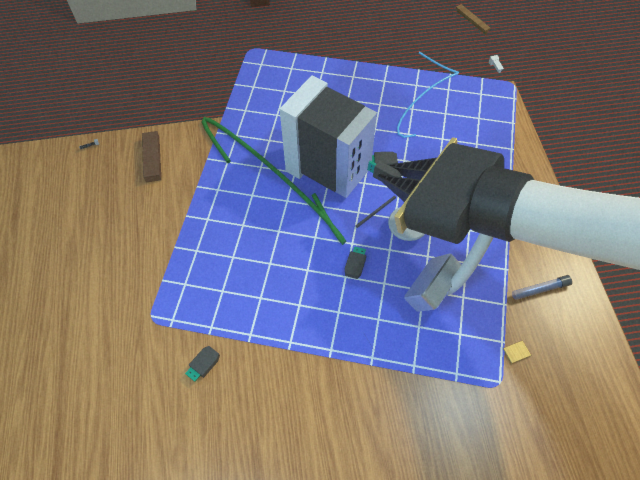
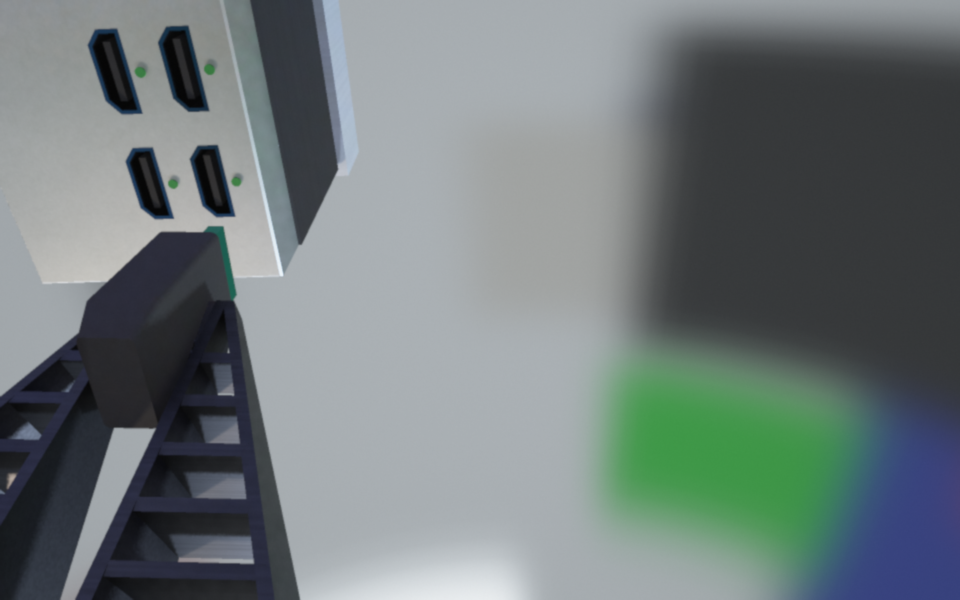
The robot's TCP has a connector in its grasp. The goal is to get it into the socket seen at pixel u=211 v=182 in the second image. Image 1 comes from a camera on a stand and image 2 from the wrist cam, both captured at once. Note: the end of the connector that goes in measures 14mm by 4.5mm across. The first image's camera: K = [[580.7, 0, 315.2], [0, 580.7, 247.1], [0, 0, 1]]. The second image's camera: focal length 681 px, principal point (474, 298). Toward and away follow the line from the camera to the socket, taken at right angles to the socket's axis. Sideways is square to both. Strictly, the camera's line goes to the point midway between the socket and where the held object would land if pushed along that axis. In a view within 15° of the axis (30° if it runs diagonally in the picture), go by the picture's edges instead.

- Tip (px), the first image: (368, 164)
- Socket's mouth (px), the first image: (353, 152)
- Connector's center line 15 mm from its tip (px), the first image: (380, 171)
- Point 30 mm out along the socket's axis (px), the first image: (376, 164)
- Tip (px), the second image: (218, 260)
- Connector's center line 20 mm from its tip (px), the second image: (173, 316)
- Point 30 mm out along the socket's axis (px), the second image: (153, 248)
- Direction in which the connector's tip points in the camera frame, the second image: [0.03, -0.49, 0.87]
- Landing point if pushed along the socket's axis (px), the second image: (256, 204)
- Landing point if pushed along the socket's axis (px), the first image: (349, 154)

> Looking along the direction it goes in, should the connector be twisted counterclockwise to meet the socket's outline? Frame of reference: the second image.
Yes.

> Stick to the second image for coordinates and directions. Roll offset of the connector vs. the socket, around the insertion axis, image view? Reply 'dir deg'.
cw 2

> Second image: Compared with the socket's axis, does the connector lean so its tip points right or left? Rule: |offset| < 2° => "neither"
Right

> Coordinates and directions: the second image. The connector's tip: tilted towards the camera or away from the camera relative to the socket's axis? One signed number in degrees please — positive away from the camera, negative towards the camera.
1

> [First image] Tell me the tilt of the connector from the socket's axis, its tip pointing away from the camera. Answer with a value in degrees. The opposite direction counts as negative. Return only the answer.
-3

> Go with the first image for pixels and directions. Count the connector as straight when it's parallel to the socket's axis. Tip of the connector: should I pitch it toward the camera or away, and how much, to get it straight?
Away, 3°
